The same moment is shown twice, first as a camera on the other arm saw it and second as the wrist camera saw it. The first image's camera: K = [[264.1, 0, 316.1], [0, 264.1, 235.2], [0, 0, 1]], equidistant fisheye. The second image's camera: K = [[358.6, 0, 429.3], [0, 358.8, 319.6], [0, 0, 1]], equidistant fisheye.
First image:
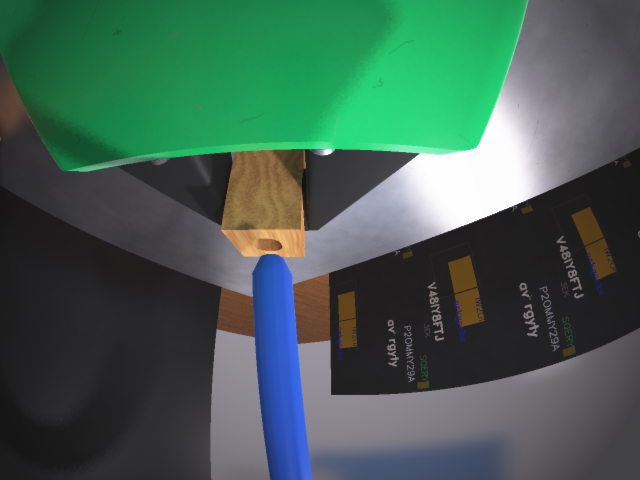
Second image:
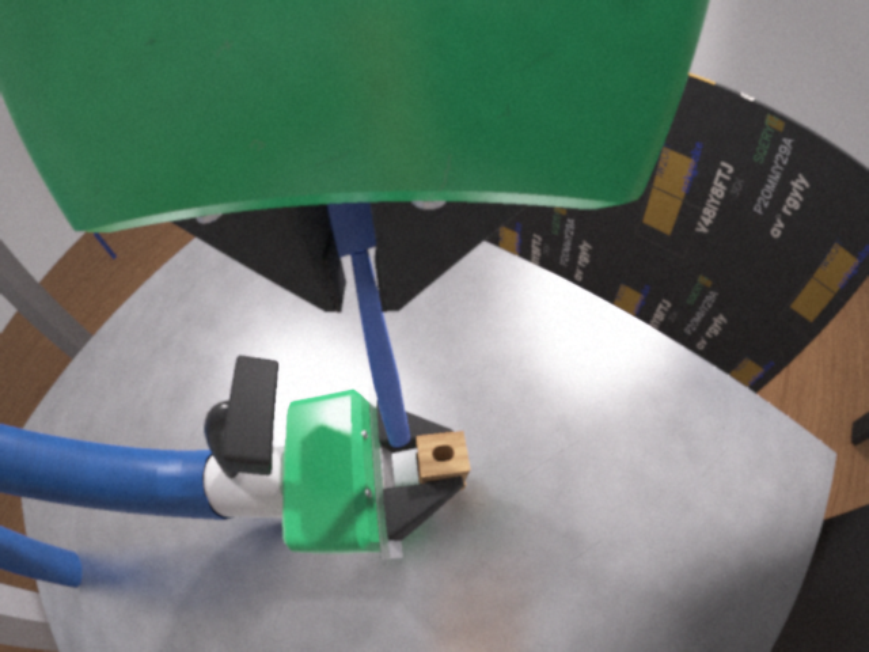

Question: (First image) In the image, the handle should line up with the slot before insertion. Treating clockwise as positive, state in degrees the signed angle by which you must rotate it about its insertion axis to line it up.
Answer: +18°

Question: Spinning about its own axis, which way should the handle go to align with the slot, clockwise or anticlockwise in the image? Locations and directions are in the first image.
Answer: It should go clockwise.

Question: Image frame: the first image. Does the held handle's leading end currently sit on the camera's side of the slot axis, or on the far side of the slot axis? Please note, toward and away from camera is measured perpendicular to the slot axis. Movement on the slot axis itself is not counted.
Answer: camera's side

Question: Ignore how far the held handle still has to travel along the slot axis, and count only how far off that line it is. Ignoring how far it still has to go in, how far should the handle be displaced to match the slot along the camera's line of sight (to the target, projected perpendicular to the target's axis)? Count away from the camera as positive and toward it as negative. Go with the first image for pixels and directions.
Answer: +22 mm

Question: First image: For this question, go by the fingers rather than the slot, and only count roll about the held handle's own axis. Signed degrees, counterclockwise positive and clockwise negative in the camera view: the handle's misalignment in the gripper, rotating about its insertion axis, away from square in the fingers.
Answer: 24°

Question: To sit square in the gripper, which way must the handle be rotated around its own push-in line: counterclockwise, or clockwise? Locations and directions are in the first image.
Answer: It must be rotated clockwise, by 24 degrees.

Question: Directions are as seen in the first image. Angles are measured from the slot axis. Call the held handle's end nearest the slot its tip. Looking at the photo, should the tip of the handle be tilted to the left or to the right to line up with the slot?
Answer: To the right.

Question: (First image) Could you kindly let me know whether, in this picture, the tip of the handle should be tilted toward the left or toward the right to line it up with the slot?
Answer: The tip should be tilted toward the right.

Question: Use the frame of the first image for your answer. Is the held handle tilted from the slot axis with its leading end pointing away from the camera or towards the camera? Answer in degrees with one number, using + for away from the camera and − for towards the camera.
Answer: 3

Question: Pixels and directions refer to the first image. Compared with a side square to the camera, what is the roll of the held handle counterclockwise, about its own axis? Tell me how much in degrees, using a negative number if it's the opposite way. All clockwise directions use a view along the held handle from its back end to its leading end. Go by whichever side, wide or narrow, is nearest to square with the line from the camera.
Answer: 26

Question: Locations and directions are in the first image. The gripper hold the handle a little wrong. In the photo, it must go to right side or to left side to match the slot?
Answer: Left side
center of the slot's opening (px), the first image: x=267, y=245
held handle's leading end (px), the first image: x=271, y=258
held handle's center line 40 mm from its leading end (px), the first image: x=285, y=433
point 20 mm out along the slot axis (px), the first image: x=264, y=306
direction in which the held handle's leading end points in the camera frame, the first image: [-0.09, -0.92, 0.39]
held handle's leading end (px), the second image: x=400, y=441
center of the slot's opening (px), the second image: x=443, y=453
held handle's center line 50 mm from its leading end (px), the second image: x=388, y=391
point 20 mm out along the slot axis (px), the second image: x=445, y=442
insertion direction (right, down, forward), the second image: [-0.01, 0.61, 0.79]
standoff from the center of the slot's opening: 1.1 cm
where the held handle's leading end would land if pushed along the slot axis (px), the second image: x=401, y=448
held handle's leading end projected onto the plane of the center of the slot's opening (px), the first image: x=274, y=215
